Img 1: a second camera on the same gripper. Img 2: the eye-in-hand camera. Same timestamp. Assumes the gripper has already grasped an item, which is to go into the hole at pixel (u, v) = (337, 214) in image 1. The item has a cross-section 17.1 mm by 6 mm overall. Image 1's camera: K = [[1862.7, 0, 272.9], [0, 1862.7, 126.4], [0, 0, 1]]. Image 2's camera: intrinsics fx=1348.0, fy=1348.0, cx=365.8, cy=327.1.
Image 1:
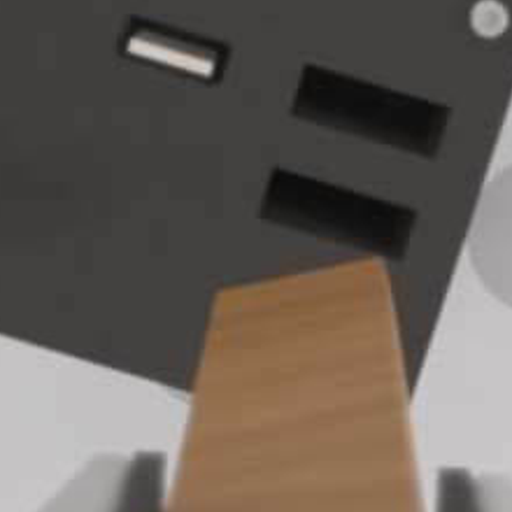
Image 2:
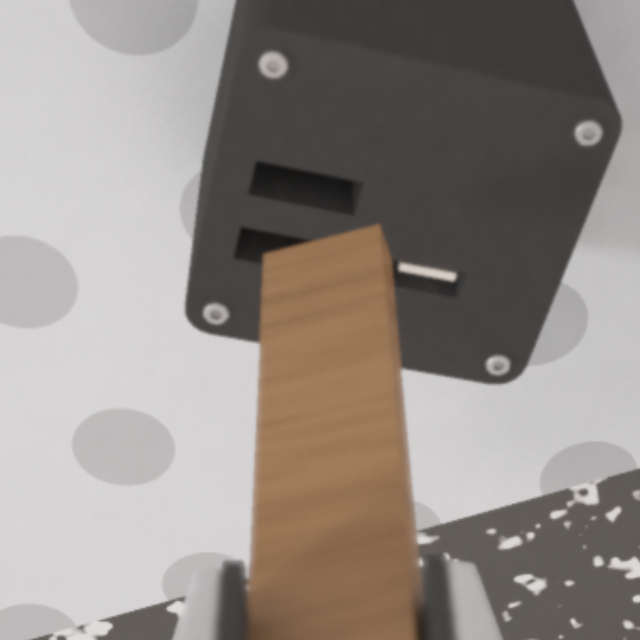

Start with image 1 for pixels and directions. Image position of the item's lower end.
(305, 302)
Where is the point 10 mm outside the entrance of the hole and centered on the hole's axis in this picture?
(338, 231)
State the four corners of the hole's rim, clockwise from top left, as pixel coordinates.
(272, 165), (418, 210), (401, 262), (256, 218)
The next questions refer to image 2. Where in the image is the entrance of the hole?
(305, 188)
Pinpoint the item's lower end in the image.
(327, 255)
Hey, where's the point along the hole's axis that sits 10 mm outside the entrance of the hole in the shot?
(305, 221)
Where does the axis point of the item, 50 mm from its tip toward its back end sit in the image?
(333, 498)
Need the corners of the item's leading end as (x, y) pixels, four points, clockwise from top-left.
(263, 253), (379, 223), (390, 257), (276, 286)
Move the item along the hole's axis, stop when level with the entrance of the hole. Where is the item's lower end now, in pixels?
(325, 165)
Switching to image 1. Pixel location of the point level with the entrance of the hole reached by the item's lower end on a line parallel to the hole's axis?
(307, 247)
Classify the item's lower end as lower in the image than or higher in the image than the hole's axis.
Lower
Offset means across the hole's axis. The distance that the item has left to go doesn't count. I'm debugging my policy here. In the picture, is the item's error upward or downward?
Downward
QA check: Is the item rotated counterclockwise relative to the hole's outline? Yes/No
Yes
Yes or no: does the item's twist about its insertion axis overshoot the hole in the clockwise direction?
No
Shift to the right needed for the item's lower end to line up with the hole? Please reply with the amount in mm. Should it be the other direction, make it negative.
3.4
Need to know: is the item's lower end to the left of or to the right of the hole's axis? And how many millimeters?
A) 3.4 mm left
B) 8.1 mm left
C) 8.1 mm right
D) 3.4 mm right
A
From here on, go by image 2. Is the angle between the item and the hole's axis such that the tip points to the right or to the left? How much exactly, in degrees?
0.0°
